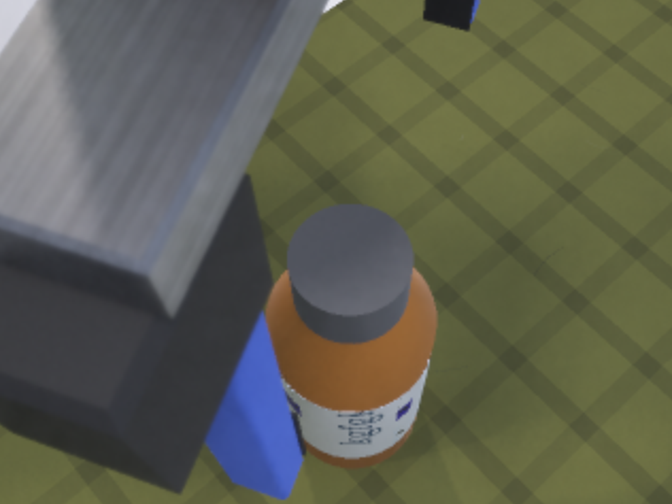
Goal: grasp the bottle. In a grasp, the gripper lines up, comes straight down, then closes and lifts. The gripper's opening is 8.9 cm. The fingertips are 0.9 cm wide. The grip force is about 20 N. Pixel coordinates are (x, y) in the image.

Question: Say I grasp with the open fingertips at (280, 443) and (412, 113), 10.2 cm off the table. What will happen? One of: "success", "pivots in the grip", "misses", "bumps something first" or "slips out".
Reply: success
